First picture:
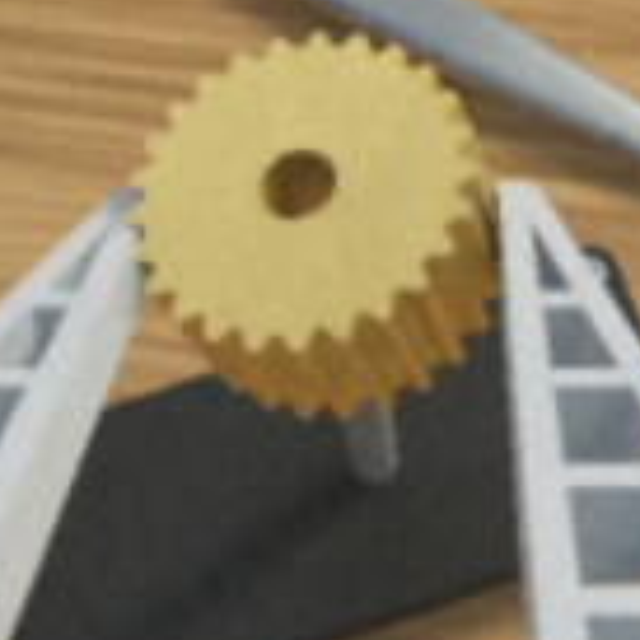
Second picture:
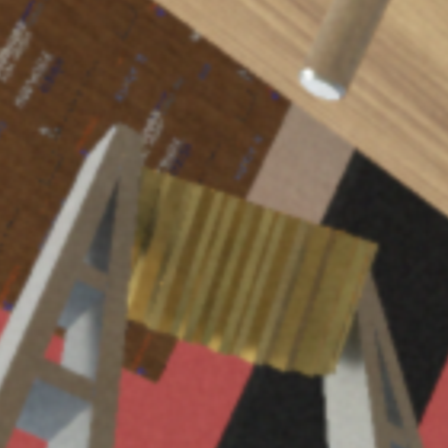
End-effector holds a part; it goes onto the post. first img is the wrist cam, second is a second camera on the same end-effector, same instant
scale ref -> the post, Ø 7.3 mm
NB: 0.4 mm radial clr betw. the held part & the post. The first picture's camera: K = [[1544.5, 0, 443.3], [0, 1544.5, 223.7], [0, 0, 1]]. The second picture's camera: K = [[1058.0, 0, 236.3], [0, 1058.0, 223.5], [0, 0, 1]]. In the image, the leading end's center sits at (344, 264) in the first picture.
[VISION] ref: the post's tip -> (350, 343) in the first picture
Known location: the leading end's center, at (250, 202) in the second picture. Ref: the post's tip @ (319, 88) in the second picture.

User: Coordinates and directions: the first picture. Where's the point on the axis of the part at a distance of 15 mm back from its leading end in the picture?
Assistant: (307, 199)
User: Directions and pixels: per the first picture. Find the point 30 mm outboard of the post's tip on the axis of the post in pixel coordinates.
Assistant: (334, 262)
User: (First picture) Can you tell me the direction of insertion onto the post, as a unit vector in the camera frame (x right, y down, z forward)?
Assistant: [0.00, 0.35, 0.94]
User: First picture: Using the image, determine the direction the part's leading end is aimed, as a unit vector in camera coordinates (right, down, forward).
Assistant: [0.20, 0.46, 0.86]
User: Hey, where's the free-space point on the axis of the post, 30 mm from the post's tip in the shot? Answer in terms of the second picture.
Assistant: (226, 285)
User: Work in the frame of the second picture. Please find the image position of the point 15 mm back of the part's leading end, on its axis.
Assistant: (216, 305)
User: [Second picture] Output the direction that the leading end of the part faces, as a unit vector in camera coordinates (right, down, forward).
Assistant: [0.32, -0.95, -0.03]
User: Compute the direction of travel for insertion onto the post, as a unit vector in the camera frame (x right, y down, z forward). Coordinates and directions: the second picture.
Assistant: [0.43, -0.89, 0.18]
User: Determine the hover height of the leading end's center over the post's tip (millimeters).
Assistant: 18 mm
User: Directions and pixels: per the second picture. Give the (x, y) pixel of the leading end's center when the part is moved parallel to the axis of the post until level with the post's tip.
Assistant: (304, 90)
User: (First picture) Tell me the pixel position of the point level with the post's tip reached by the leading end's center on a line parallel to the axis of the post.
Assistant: (353, 312)
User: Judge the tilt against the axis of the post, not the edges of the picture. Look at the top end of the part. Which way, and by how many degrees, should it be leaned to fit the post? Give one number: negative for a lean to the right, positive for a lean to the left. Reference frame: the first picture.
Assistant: -10°
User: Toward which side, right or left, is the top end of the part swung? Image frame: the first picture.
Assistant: left
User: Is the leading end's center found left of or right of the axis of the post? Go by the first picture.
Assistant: Right
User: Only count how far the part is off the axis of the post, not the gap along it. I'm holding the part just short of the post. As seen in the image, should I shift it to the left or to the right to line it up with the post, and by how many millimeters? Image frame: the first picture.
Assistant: To the left, 1 mm
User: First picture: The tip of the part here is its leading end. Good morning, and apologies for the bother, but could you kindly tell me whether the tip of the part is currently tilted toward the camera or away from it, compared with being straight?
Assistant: Toward
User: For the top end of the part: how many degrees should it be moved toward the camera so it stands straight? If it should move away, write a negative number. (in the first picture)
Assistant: +10°
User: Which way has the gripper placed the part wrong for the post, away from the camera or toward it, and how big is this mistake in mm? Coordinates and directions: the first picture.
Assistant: Away from the camera, 4 mm.
